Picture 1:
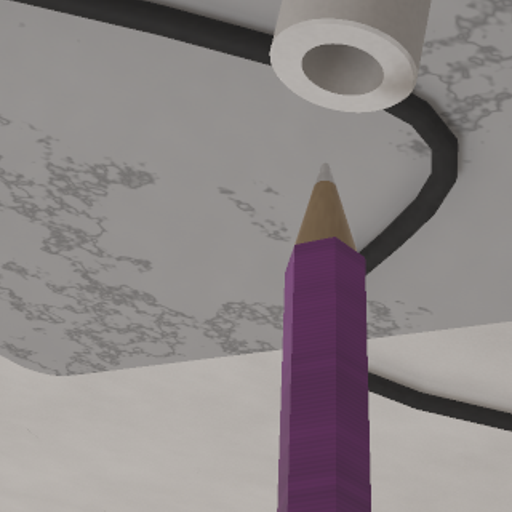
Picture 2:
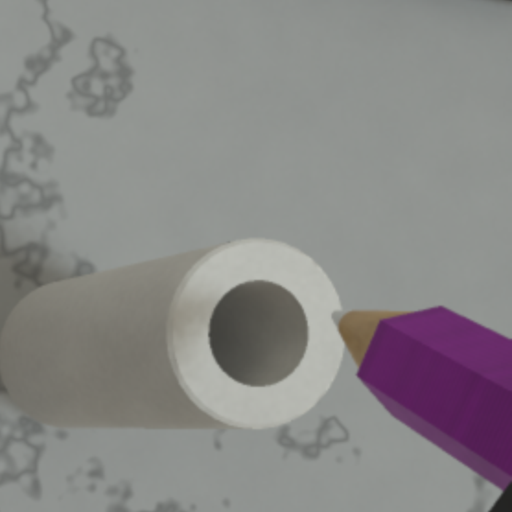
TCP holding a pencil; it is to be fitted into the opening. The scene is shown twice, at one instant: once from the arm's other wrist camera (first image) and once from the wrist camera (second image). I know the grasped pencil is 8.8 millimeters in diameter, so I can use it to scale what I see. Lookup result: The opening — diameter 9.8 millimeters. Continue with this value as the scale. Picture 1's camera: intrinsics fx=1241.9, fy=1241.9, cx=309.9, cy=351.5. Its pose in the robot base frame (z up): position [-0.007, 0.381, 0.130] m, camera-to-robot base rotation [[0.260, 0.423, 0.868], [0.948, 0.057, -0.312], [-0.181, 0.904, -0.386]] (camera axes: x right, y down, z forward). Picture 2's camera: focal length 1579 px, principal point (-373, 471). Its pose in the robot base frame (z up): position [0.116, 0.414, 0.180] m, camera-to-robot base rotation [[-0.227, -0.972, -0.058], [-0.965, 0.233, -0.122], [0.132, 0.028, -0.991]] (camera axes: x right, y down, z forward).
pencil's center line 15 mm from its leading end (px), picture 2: (411, 358)
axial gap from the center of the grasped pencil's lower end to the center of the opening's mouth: 12.7 mm
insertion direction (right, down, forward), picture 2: [-0.13, -0.03, 0.99]
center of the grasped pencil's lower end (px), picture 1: (325, 165)
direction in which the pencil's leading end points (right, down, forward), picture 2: [0.05, -0.31, 0.95]
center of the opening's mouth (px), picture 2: (258, 333)
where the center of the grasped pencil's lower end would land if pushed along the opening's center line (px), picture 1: (344, 74)
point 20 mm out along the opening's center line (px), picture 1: (311, 217)
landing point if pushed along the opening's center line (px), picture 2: (256, 325)
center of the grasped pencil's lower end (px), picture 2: (336, 315)

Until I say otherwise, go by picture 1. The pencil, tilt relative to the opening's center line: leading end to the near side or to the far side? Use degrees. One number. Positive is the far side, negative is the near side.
18

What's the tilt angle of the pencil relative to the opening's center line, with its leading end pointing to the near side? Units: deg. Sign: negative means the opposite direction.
-18
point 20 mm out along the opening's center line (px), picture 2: (391, 318)
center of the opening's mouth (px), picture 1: (342, 70)

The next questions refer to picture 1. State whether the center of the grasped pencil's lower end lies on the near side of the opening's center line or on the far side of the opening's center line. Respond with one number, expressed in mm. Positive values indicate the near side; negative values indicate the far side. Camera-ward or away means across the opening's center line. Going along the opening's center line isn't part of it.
-0.8

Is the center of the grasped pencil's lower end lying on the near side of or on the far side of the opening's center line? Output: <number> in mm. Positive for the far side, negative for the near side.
0.8
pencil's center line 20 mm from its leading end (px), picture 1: (324, 294)

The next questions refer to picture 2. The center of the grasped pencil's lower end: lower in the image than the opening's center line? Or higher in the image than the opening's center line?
higher
